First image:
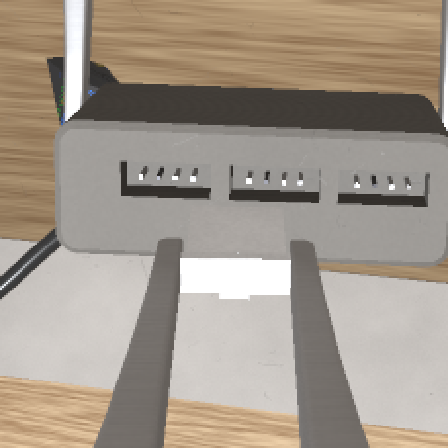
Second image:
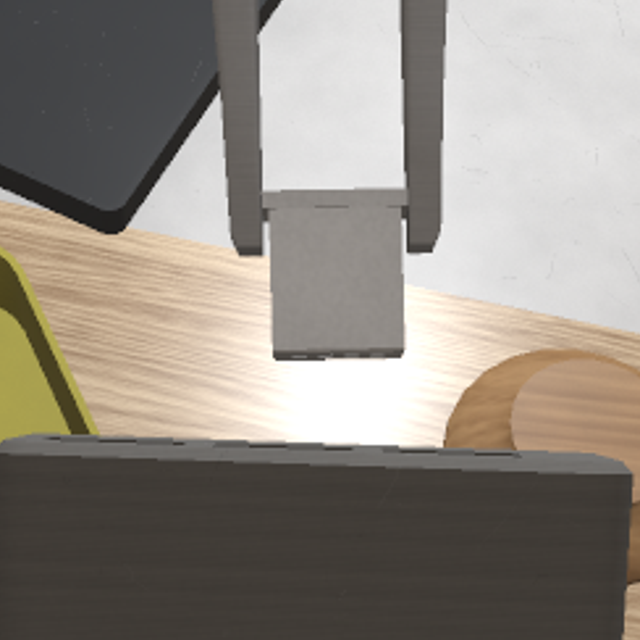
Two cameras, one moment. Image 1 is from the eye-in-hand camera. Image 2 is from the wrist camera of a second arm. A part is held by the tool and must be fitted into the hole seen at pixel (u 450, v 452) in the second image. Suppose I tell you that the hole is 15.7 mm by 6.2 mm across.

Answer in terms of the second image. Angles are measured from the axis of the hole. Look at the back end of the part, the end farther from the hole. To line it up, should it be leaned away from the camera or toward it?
Toward it
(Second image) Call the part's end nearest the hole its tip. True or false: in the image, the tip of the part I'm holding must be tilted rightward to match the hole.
False
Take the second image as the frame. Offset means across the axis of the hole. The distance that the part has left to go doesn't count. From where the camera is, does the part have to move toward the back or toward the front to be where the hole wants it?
front
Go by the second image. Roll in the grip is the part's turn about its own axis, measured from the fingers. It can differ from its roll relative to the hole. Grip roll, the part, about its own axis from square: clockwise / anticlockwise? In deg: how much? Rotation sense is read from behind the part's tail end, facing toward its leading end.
0 degrees
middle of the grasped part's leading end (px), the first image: (236, 221)
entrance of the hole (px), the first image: (165, 180)
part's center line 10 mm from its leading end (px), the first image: (236, 250)
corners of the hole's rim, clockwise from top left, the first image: (120, 161), (211, 164), (210, 199), (120, 195)
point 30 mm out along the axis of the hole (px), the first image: (140, 234)
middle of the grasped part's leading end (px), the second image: (338, 356)
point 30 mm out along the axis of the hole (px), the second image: (463, 179)
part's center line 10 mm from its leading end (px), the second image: (336, 268)
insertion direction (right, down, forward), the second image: [-0.04, 0.99, 0.15]
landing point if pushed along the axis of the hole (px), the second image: (335, 447)
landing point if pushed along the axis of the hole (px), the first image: (240, 203)
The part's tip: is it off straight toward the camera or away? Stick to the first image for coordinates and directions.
Toward, by 8°.
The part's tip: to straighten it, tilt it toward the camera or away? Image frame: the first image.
Away, by 8°.
